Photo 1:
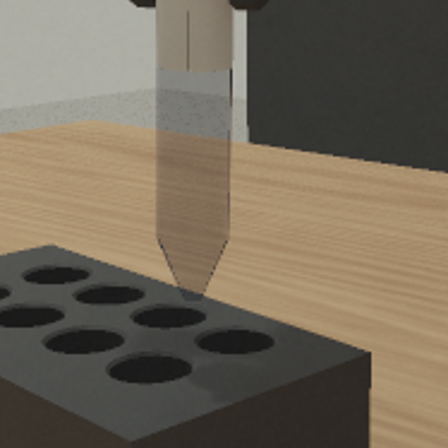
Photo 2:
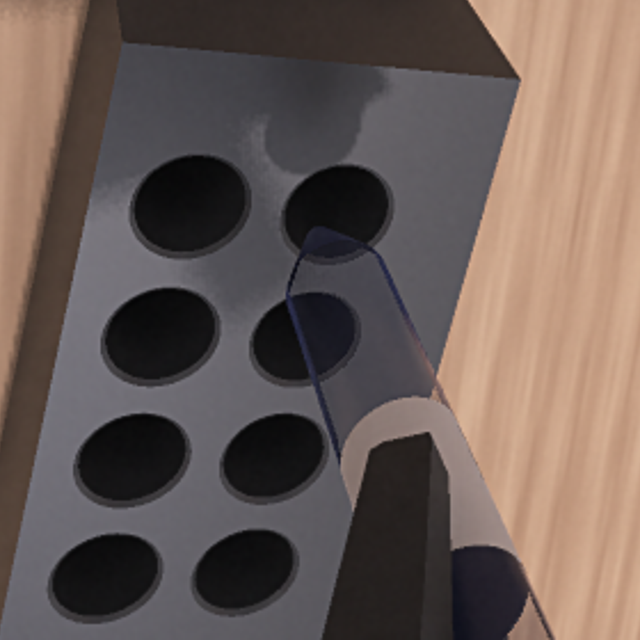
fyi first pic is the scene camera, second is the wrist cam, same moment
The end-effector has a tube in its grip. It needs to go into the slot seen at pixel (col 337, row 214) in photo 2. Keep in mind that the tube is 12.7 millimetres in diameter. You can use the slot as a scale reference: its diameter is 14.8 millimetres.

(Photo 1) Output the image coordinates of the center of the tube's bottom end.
x=192, y=298

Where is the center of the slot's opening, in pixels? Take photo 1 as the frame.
x=151, y=366

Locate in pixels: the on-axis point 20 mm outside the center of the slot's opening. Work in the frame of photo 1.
x=147, y=259

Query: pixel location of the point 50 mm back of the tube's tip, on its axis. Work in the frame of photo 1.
x=195, y=13

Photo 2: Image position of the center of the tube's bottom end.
x=318, y=237

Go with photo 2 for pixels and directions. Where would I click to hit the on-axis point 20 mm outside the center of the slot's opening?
x=370, y=303

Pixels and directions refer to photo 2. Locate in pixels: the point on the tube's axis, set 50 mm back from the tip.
x=424, y=510

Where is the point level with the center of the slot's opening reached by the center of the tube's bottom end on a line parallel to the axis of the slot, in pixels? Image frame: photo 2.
x=300, y=184

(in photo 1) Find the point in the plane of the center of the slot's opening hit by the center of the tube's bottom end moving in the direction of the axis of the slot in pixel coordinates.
x=194, y=364

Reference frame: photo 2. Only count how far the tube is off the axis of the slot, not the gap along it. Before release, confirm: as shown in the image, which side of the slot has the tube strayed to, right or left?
Left

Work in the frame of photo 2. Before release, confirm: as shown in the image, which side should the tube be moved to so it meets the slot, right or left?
Right

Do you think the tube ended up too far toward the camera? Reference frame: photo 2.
Yes

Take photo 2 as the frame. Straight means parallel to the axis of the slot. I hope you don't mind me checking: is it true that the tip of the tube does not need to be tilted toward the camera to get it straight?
No

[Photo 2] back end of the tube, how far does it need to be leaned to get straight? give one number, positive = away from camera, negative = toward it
+3°

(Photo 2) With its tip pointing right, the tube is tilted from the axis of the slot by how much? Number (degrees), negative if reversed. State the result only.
-2
